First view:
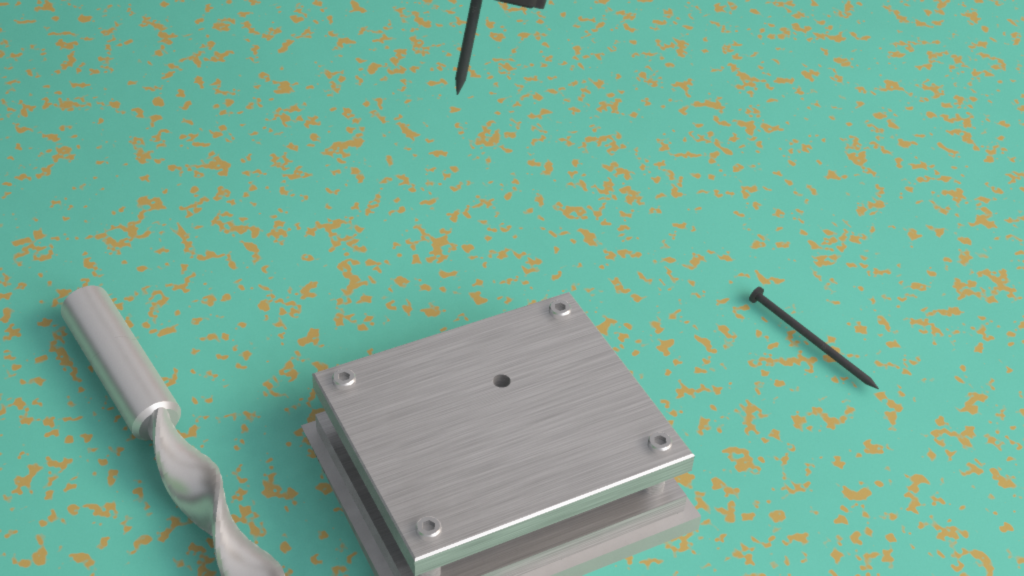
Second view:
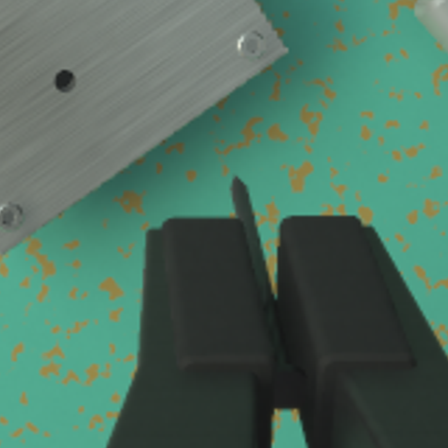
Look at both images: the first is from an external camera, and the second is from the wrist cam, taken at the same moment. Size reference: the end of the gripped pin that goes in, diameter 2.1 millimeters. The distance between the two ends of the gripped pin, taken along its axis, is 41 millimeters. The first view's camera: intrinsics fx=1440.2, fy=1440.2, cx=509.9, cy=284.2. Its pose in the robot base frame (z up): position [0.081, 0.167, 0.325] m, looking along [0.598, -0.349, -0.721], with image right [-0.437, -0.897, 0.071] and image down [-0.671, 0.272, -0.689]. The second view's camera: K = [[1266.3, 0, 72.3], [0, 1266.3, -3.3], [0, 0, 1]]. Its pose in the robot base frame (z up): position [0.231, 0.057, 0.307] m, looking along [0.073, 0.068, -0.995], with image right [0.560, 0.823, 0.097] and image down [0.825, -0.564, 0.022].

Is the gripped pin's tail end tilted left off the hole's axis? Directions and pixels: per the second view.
Yes

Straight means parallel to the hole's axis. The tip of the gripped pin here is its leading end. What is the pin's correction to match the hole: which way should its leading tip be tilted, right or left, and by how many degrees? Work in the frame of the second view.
Left, 8 degrees

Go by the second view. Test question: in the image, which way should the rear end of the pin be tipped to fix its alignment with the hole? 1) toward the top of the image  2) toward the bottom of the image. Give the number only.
1

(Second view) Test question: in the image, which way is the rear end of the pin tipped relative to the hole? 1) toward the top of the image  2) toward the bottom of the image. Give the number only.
2

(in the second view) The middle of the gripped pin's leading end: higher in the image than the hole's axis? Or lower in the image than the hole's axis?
Lower

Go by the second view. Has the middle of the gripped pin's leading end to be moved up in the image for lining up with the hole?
Yes
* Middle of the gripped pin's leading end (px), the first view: [457, 94]
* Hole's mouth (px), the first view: [501, 380]
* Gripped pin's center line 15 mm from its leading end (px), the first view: [472, 18]
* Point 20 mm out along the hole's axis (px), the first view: [504, 316]
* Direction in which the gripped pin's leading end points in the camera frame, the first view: [-0.21, 0.88, 0.44]
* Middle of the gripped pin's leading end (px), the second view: [235, 175]
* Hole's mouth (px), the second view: [65, 81]
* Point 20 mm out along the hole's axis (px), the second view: [81, 98]
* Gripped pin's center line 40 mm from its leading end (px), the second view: [285, 386]
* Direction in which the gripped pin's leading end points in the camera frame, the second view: [0.00, -0.37, 0.93]
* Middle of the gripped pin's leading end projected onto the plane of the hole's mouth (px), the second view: [126, 84]
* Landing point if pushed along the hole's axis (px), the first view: [452, 371]

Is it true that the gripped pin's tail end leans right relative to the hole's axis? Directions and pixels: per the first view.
Yes

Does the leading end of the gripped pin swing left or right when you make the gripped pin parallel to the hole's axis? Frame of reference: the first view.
Right

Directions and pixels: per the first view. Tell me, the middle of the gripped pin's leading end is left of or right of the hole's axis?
Left

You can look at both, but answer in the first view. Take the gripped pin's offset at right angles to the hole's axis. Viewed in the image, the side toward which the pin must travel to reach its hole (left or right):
Right
